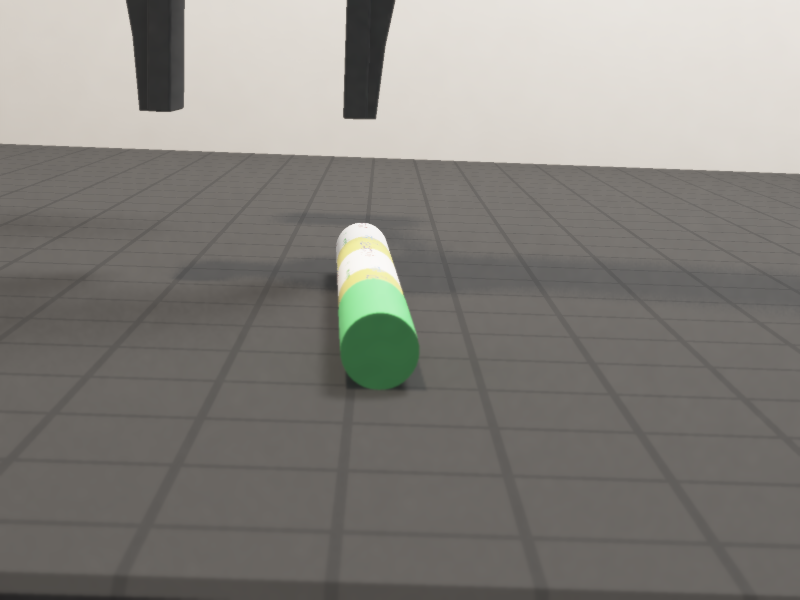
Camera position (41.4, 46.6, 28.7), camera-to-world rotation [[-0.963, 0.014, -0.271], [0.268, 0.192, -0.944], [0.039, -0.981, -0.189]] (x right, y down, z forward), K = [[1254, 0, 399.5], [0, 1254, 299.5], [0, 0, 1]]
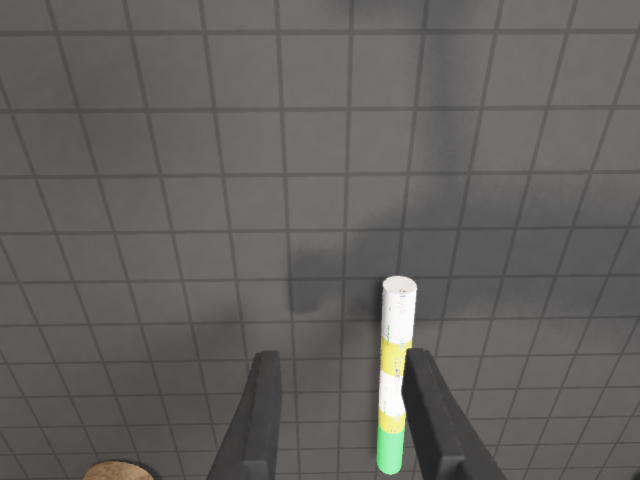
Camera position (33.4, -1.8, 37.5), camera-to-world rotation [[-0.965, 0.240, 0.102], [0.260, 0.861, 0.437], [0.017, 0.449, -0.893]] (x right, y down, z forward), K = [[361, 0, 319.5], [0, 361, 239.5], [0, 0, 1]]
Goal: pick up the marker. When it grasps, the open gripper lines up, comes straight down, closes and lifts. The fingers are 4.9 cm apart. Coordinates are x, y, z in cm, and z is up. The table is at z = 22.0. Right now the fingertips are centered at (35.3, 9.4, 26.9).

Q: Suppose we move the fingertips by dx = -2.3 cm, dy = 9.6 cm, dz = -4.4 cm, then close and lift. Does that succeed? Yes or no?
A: Yes

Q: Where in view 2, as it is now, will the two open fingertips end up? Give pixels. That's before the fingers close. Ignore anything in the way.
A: (369, 418) and (447, 417)
